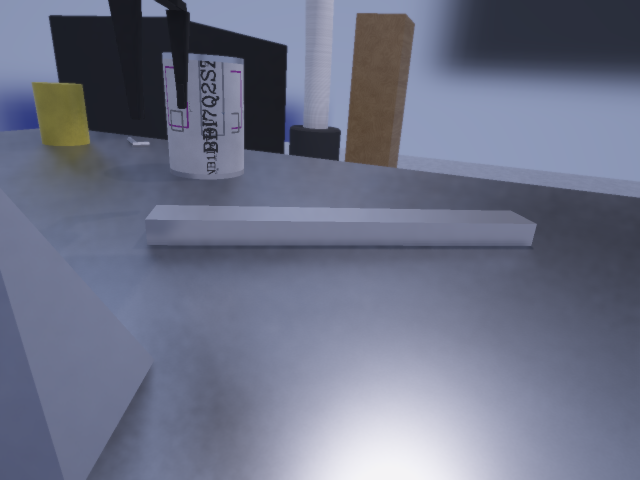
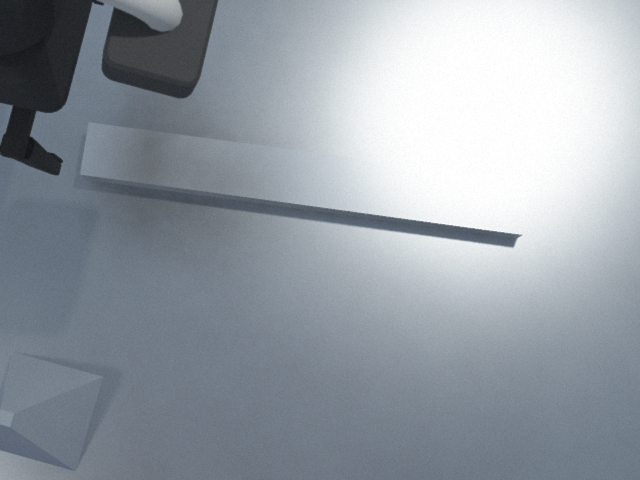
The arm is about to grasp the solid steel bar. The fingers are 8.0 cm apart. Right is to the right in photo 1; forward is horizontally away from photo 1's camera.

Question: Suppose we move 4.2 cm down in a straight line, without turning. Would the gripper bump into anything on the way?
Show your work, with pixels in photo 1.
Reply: Path of the gripper's tip: (163, 112) to (168, 181)
Height above the table: 7.1 cm to 2.9 cm
Nothing is in the way.
Answer: No
